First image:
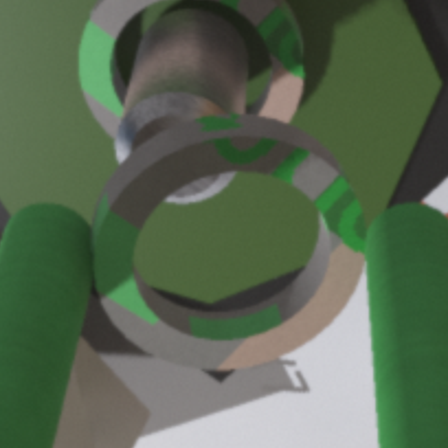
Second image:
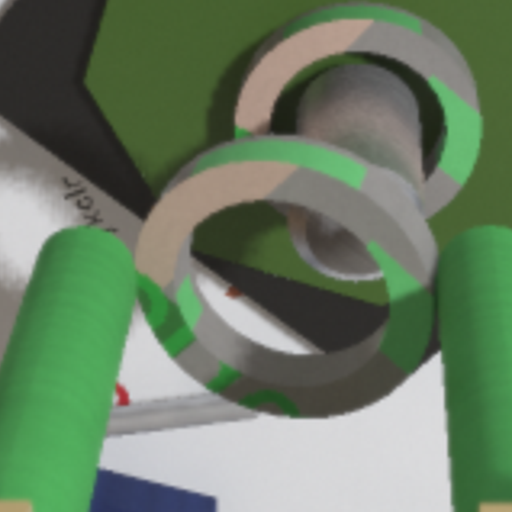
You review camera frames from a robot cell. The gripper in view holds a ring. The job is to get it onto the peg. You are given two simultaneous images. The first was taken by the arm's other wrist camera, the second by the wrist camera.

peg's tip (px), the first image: (177, 156)
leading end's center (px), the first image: (225, 232)
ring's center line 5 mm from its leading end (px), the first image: (231, 255)
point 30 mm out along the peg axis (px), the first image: (153, 298)
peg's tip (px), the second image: (356, 232)
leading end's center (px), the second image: (293, 266)
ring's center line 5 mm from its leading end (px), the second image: (282, 292)
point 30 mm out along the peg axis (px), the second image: (354, 398)
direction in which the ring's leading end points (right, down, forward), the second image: [0.19, -0.53, 0.83]
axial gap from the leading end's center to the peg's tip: 12 mm
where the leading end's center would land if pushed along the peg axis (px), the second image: (298, 206)
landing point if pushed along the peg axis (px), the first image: (230, 180)
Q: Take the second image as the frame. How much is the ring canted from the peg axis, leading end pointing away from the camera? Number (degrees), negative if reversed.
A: -1
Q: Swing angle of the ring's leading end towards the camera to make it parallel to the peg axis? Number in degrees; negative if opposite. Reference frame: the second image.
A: -1
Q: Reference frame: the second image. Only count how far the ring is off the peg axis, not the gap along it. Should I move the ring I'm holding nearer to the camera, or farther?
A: I should move it farther.
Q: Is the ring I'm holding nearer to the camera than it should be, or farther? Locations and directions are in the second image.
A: It's nearer than it should be.
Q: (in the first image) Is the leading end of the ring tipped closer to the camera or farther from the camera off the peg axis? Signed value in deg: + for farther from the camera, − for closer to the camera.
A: 2
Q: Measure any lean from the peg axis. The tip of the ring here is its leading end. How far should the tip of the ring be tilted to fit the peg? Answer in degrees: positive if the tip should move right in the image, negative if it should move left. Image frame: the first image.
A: +11°
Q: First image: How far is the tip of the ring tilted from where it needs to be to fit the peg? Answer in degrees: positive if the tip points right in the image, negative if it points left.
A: -11°
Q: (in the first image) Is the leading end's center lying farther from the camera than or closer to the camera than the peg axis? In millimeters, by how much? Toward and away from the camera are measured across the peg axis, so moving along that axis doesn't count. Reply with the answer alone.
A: farther, 2 mm
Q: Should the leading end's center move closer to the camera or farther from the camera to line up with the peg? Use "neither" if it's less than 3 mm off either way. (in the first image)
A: neither
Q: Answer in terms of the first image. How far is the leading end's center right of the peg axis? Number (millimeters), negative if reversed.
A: 7
